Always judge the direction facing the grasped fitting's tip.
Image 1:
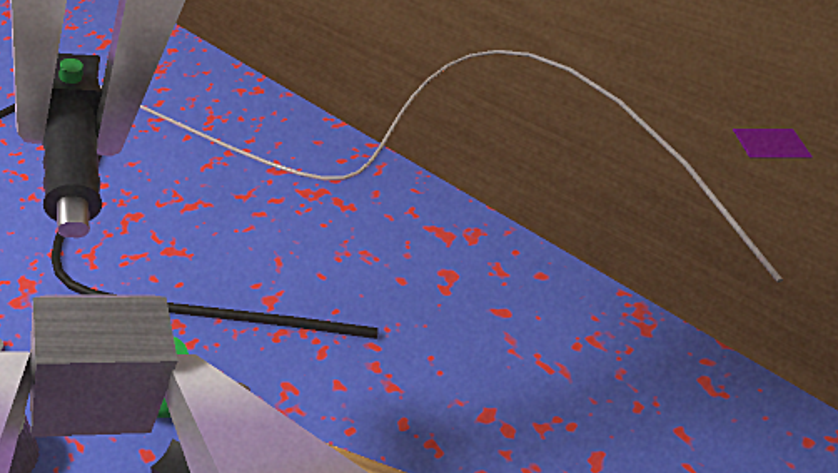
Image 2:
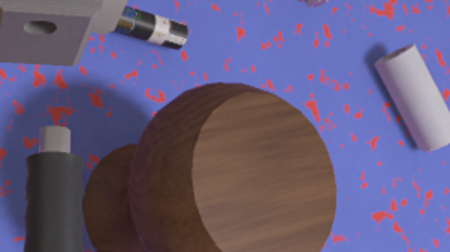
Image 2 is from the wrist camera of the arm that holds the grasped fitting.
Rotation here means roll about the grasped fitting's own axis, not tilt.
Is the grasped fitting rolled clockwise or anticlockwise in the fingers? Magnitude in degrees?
anticlockwise, 8°
